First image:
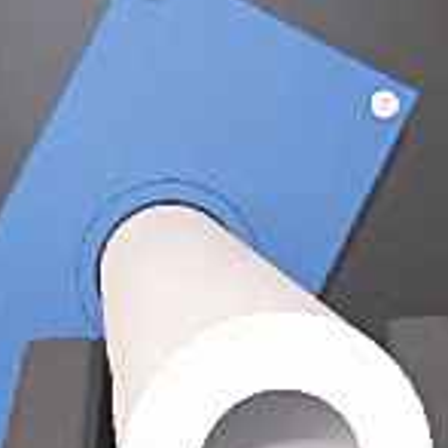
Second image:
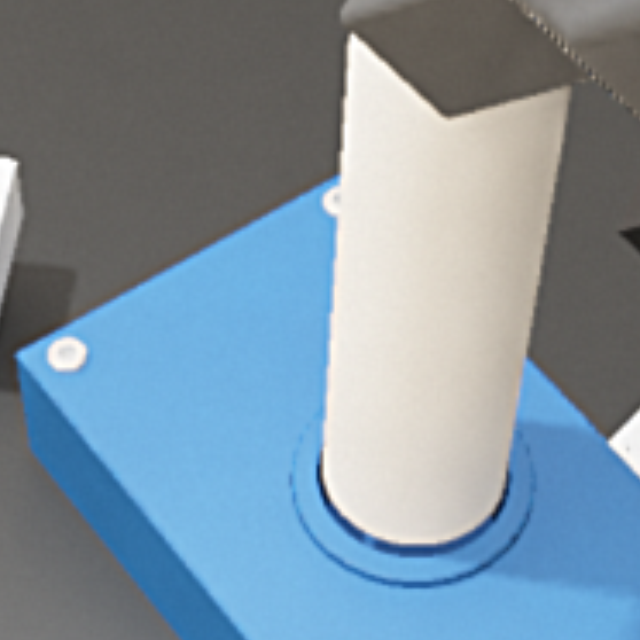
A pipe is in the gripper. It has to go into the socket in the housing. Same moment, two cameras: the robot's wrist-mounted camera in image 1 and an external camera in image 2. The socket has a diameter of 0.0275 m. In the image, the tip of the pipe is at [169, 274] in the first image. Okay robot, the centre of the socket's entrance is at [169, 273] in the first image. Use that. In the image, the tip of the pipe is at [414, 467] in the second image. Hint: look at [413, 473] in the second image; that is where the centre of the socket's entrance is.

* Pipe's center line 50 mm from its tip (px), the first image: [193, 316]
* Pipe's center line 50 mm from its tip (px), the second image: [441, 237]
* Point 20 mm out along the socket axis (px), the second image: [420, 393]
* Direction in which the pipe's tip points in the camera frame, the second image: [-0.09, 0.64, 0.76]
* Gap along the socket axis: 1.6 mm
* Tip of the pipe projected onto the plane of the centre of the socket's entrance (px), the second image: [414, 473]
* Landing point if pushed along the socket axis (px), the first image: [169, 273]
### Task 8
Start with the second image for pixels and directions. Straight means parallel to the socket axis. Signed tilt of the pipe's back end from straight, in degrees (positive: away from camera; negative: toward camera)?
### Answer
+2°
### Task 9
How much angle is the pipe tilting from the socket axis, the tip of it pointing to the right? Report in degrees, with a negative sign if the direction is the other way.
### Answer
-1
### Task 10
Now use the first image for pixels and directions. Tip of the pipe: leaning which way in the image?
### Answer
Left
